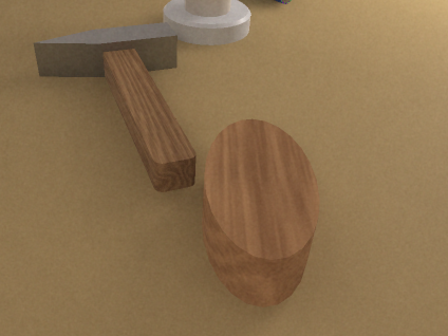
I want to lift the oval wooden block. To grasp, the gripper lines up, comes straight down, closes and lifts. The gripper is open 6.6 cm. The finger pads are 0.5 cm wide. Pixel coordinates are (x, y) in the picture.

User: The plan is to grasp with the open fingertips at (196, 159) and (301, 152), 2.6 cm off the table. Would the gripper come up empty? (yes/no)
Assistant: no
